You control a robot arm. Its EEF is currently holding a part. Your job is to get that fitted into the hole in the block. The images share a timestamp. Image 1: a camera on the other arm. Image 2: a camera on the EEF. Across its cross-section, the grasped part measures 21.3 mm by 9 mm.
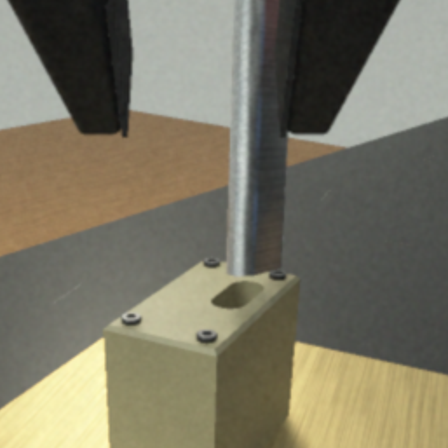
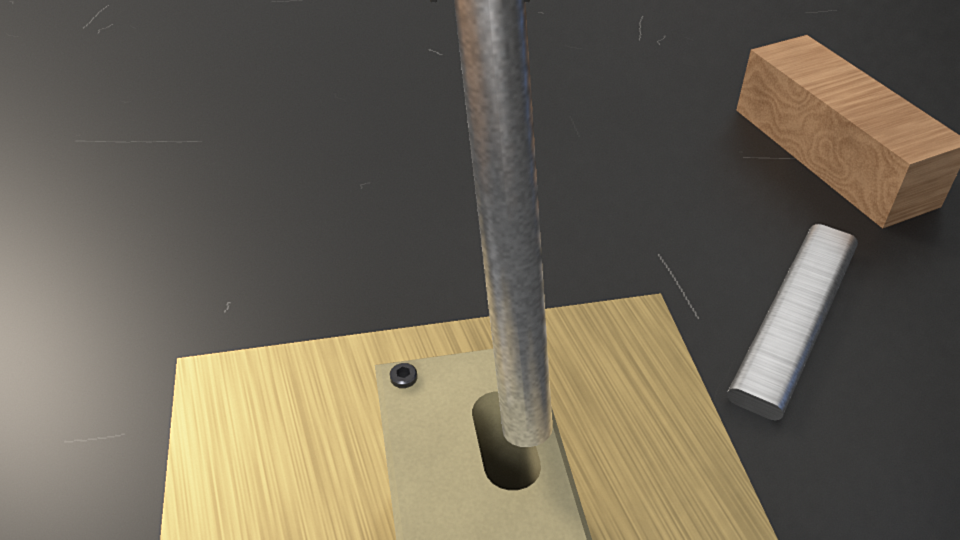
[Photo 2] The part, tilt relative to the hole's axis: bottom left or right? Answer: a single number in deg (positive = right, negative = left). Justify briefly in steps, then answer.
Bottom at (526, 403)
50 mm back along its center line: (505, 167)
If it were straight, that would be at (538, 191)
The difference has a component of 34.6 px left
At about 6.74 px/mm, that's 34.6 / 6.74 = 5.1 mm
Its top leans asin(5.1 / 50) = 6° that way, so its bottom points right
Answer: 6
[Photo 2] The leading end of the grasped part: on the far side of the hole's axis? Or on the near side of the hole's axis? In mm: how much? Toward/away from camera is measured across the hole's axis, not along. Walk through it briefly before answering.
Photo 2: bottom at (526, 403), hole at (505, 438)
Photo 1: bottom at (254, 270), hole at (238, 294)
Let g be the gap along the axis, d the offset away from photo 2's camera, and s the offset to the right in photo 2
s ≈ 3.6 mm
In photo 2 it looks 6.5 mm out along the axis: 0.58 g + 0.81 d - 0.02 s = 6.5
In photo 1 it looks 7.1 mm out along the axis: 0.93 g + 0.3 d - 0.23 s = 7.1
Solving: g = 7.7 mm, d = 2.6 mm
Answer: Far side, 2.6 mm
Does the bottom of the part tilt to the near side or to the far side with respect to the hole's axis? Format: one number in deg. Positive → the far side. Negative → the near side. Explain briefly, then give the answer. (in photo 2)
Bottom at (526, 403)
50 mm back along its center line: (505, 167)
If it were straight, that would be at (538, 191)
The difference has a component of 25.6 px to the far side
At about 4.11 px/mm, that's 25.6 / 4.11 = 6.2 mm
Its top leans asin(6.2 / 50) = 7° that way, so its bottom points to the near side
Answer: -7
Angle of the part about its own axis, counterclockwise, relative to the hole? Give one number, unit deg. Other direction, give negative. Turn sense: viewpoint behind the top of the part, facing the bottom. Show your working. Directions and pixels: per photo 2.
Across its bottom, its midline runs from (501, 405) to (550, 402)
Matched to the hole, that would run from (502, 408) to (549, 399)
So it's rolled about 10° clockwise
Answer: -10
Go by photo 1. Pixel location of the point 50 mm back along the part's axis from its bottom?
(262, 83)
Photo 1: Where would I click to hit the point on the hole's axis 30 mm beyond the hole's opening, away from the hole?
(242, 192)
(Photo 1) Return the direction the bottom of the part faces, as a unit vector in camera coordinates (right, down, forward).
[-0.02, 0.94, 0.33]
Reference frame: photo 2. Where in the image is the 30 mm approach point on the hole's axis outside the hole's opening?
(509, 331)
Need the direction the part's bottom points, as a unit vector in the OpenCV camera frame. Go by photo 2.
[0.09, 0.81, 0.58]
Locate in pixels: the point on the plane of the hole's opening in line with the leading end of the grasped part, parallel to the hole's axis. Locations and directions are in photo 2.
(524, 428)
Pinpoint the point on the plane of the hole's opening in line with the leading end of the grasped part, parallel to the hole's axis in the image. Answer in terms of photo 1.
(252, 295)
